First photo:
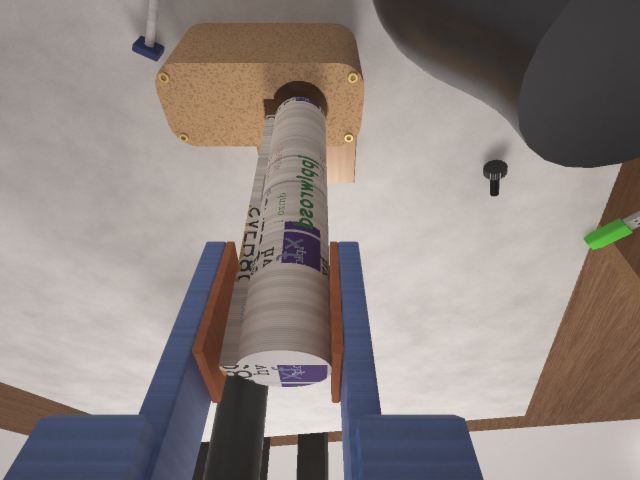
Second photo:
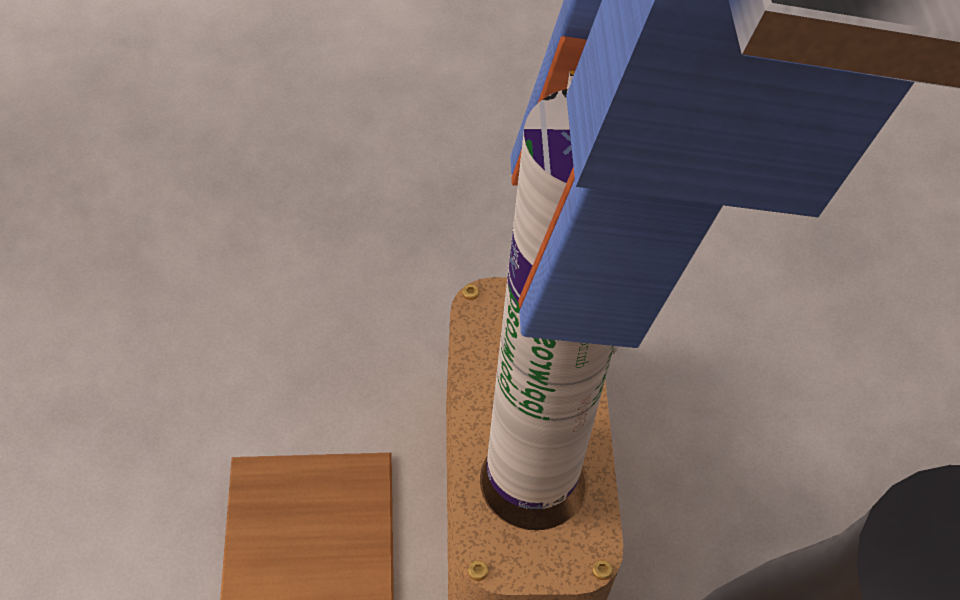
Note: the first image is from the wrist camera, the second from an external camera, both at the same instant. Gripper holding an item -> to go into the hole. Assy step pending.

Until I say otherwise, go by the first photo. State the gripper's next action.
It's lined up and straight, so slide it straight in.
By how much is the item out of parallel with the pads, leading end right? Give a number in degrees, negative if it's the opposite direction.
0
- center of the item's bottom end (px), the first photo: (300, 121)
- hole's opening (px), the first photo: (299, 109)
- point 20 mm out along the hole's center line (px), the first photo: (298, 133)
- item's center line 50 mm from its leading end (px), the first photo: (295, 199)
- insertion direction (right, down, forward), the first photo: [0.00, -0.75, 0.66]
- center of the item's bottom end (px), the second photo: (533, 466)
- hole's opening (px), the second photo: (533, 481)
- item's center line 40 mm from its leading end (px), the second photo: (550, 374)
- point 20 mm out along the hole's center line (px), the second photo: (541, 440)
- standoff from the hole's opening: 9 mm
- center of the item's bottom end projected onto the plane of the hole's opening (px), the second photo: (530, 483)
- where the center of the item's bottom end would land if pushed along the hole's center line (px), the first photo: (301, 111)
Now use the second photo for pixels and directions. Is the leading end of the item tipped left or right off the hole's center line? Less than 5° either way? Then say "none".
none
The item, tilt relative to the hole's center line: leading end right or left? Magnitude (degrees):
0°
